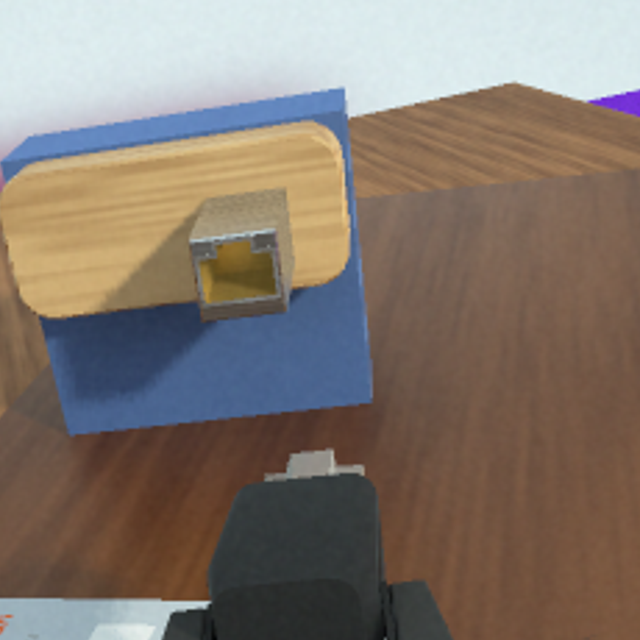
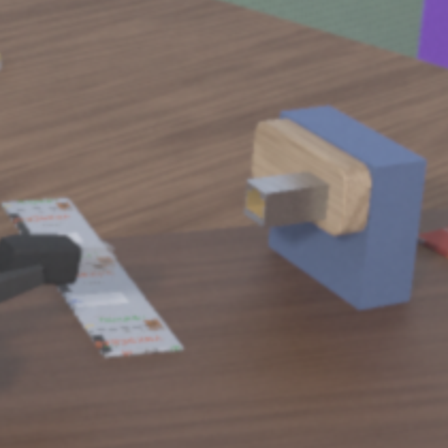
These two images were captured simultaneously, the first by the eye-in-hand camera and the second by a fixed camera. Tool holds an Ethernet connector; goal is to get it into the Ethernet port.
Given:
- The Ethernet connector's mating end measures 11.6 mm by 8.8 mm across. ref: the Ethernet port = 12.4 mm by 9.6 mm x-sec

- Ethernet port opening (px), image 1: (237, 277)
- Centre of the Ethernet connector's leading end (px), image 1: (317, 495)
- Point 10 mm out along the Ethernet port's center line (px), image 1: (232, 296)
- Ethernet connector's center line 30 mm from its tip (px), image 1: (299, 596)
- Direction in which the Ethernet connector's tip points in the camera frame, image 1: [0.13, -0.42, 0.90]
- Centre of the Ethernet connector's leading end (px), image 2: (108, 259)
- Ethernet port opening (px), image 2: (255, 204)
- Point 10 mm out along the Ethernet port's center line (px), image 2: (232, 207)
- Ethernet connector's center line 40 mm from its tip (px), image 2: (6, 258)
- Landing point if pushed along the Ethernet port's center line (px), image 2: (275, 233)
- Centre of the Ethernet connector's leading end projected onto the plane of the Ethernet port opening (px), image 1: (332, 301)
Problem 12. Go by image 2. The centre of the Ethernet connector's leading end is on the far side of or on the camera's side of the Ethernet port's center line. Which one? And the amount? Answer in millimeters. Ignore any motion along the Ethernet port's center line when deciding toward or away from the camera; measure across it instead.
Camera's side, 11.2 mm
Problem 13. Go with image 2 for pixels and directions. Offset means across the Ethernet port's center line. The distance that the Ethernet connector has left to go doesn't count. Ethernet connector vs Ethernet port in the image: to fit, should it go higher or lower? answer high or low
high
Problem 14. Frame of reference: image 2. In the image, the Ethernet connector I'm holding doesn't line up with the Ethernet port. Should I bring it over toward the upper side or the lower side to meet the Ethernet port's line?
upper
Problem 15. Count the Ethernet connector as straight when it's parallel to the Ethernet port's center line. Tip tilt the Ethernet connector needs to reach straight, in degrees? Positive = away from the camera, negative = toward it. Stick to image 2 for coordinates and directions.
-4°
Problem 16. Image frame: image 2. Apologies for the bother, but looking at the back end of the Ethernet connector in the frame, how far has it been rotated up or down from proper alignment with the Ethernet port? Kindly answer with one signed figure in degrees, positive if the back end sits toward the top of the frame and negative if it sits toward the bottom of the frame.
+8°
